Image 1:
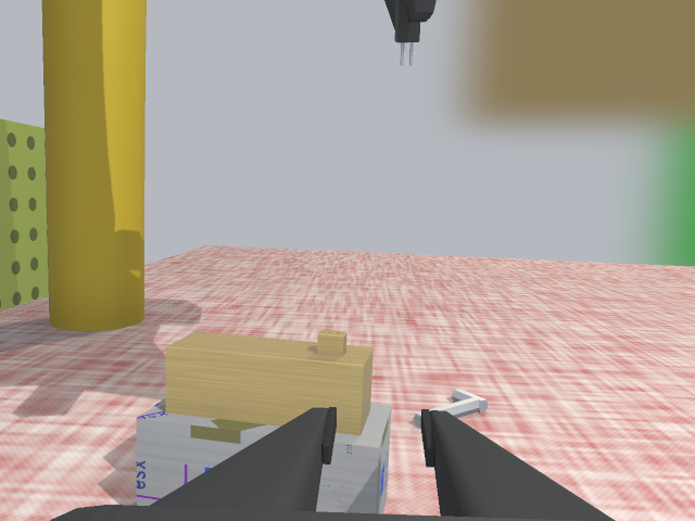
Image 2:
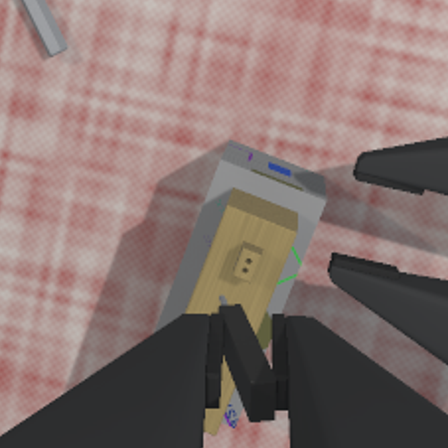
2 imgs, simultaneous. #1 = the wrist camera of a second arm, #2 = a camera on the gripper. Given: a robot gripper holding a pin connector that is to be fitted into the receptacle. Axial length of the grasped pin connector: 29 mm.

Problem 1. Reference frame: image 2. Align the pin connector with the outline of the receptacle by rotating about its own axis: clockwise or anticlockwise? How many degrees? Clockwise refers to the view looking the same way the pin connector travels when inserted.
Hard to tell from this view: probably between 38° clockwise and 6° clockwise. A closer look or another angle would help.

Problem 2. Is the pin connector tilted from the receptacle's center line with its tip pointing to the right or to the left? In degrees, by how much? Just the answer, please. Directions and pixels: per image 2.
Left, 17°

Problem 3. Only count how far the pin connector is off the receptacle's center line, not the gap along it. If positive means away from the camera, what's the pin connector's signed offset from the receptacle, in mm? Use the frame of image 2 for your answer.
-18 mm

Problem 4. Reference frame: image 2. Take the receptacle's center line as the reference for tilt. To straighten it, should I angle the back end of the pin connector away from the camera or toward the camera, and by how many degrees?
Toward the camera, 2 degrees
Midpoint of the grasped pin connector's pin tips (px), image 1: [406, 65]
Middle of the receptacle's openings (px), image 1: [332, 332]
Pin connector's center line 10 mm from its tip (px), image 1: [407, 26]
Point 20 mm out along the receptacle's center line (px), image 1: [335, 264]
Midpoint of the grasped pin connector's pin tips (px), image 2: [221, 304]
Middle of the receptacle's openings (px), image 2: [246, 266]
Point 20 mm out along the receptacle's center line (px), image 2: [241, 293]
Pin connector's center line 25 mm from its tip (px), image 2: [256, 385]
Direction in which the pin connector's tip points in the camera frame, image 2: [-0.17, -0.20, 0.97]
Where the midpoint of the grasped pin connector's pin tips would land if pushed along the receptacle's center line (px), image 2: [249, 195]
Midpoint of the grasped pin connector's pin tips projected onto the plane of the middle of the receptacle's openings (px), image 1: [392, 332]

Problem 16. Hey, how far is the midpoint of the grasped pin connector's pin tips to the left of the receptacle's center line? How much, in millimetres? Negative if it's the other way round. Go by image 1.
-18

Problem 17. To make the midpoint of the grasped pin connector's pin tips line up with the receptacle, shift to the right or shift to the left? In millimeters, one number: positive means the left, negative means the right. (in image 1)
18

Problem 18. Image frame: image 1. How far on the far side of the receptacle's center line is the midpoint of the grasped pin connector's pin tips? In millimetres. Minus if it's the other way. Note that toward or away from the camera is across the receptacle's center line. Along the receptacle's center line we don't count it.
3

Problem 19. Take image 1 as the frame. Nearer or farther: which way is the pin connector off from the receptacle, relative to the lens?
Farther
